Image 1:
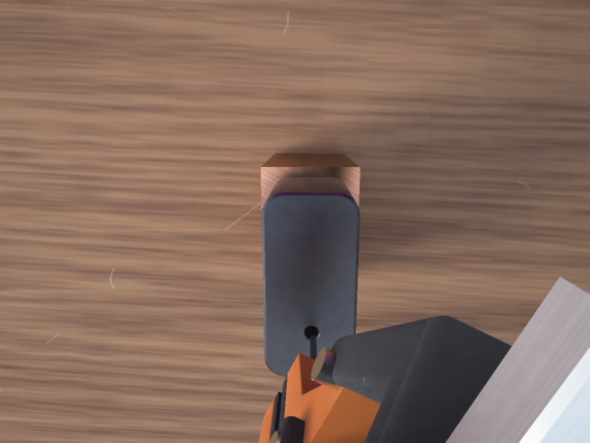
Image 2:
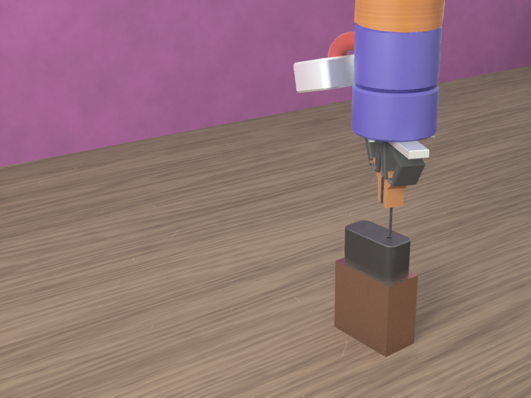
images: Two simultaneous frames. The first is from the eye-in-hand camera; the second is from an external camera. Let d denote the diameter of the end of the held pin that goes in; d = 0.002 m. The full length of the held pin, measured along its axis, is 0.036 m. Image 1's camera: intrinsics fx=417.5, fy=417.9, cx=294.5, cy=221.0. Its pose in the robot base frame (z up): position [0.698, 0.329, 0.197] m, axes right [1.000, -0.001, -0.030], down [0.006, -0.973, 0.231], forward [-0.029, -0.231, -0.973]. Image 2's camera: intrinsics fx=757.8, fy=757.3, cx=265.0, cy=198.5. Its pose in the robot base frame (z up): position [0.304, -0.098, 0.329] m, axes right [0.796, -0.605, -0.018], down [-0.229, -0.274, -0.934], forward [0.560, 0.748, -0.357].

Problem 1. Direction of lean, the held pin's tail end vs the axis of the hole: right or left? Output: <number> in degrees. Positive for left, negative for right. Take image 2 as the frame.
0
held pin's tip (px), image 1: (313, 334)
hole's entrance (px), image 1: (311, 333)
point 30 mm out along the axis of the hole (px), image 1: (312, 404)
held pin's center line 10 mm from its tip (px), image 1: (313, 354)
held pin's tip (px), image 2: (390, 237)
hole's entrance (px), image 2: (389, 237)
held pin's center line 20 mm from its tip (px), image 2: (391, 213)
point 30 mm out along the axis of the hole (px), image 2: (390, 201)
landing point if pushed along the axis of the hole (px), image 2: (390, 237)
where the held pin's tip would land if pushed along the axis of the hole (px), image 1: (312, 334)
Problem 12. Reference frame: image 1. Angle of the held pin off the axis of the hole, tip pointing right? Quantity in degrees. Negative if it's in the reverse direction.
0
